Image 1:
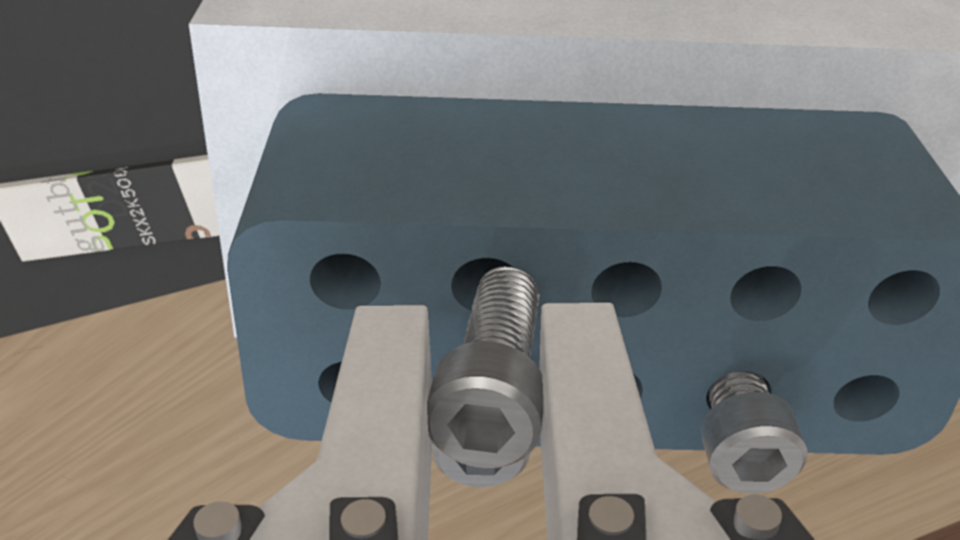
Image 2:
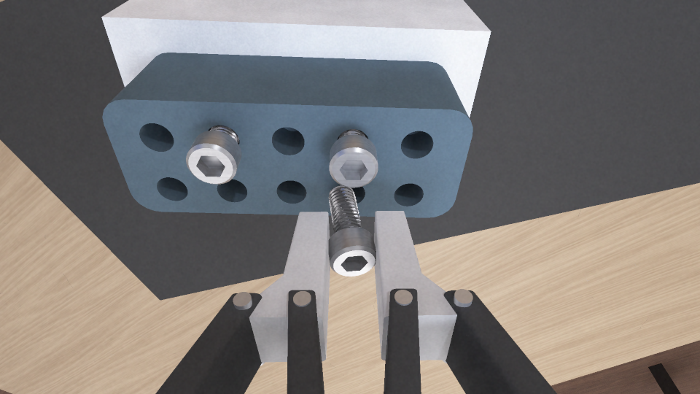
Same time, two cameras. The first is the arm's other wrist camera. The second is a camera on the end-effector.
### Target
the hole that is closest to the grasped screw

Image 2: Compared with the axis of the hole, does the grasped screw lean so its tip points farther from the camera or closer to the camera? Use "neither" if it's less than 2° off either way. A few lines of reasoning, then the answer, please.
If it were straight, the grasped screw would be seen about 39° from end-on
It's seen about 44° from end-on
Its tail end leans 44 - 39 = 5° farther from the camera, so its tip points closer to the camera
Answer: Closer
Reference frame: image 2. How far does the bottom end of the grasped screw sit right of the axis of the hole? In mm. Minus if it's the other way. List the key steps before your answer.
Tip at (341, 194), hole at (350, 193)
Gap along the axis ≈ 0.9 mm
Pushed straight in, it lands at (341, 192)
Its miss has a component of 9.2 px left
Scale that way ≈ 2.64 px/mm
Offset = 9.2 / 2.64 = 3.5 mm
Answer: -3.5
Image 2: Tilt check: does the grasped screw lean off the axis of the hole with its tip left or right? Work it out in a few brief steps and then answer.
Tip at (341, 194)
30 mm back along its center line: (353, 257)
If it were straight, that would be at (340, 253)
The difference has a component of 12.7 px right
At about 3.11 px/mm, that's 12.7 / 3.11 = 4.1 mm
Its tail end leans asin(4.1 / 30) = 8° that way, so its tip points left
Answer: Left
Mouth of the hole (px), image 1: (486, 286)
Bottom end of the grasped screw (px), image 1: (508, 291)
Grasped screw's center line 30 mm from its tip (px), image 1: (483, 415)
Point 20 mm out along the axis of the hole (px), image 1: (487, 372)
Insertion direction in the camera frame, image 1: [0.00, -0.60, 0.80]
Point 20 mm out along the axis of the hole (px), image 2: (351, 230)
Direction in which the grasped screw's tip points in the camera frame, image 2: [-0.14, -0.68, 0.71]
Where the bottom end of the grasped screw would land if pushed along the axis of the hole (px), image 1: (508, 288)
